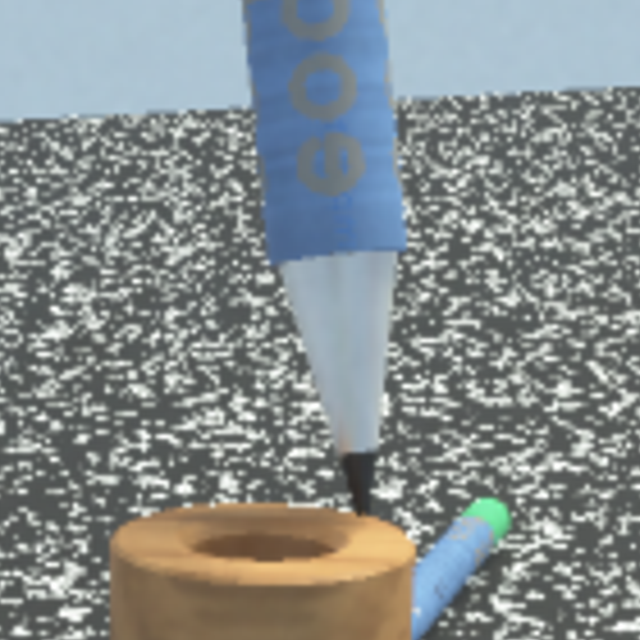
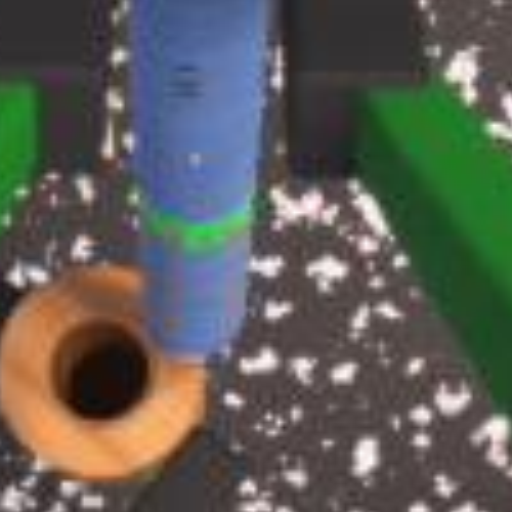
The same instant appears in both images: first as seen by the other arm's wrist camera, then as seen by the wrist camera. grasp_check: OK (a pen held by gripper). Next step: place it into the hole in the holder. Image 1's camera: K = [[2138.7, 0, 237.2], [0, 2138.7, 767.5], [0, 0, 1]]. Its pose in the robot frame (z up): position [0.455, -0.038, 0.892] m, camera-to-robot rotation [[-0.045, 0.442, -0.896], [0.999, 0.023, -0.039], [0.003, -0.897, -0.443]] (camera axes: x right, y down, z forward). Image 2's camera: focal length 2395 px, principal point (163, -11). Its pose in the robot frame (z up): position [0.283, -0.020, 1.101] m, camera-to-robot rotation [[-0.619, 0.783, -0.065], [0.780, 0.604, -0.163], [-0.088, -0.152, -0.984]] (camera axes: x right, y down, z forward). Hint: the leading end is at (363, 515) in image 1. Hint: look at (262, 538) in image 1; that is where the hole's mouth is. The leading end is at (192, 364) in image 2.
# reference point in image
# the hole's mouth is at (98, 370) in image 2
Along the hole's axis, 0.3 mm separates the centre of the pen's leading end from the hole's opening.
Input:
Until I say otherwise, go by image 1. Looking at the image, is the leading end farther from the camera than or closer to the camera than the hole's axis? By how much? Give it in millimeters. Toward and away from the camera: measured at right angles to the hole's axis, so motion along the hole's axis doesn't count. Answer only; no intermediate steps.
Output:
Farther, 6.9 mm
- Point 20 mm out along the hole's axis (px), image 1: (268, 268)
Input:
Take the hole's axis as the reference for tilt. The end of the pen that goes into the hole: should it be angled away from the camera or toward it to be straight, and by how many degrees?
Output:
Away from the camera, 11°
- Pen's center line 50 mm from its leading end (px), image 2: (195, 199)
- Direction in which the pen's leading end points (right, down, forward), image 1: [0.11, 0.98, 0.16]
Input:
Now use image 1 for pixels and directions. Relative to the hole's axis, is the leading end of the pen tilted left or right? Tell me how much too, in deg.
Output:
Right, 8 degrees
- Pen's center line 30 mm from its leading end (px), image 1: (324, 121)
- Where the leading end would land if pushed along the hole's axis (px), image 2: (192, 364)
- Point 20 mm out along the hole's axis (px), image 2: (89, 357)
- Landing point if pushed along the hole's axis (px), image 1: (363, 518)
